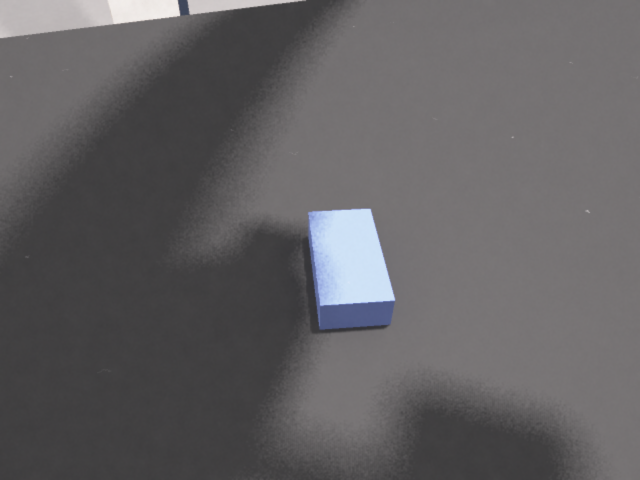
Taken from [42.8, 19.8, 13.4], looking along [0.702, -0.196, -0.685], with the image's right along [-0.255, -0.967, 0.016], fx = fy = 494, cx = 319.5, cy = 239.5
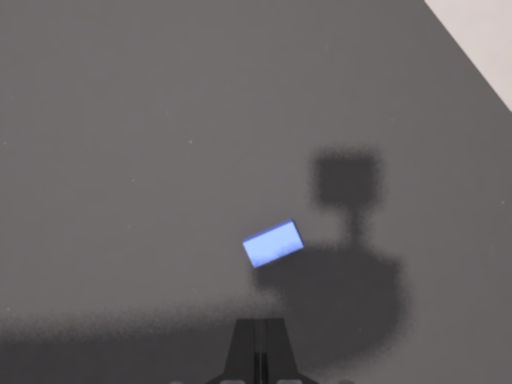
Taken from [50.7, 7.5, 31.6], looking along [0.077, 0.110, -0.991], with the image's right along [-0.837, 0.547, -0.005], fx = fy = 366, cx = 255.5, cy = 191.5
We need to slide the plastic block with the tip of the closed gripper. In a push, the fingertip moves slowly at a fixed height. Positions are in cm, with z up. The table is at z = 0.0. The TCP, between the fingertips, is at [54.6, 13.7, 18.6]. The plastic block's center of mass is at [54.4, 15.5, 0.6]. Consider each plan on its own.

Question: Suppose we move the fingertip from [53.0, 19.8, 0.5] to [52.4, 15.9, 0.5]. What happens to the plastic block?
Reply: It slides, and turns counterclockwise by about 40° (seen from above).

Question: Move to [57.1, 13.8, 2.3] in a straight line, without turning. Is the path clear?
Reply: Yes

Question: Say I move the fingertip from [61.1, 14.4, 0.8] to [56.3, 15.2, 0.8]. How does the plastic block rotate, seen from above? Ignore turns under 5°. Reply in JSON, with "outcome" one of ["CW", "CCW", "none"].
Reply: {"outcome": "none"}

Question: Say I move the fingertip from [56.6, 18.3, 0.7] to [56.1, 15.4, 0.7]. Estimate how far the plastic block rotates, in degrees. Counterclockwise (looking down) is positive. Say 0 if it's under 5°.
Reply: -37

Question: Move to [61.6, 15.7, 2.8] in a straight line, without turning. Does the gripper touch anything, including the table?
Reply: No

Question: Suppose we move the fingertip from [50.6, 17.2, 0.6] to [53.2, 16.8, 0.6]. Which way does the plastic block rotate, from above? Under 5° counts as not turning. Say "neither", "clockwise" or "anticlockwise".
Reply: clockwise

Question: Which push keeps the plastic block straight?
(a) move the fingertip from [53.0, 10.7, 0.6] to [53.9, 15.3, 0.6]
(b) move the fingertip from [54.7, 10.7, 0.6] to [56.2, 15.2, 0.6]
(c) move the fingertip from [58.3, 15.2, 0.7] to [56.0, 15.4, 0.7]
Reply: (c)
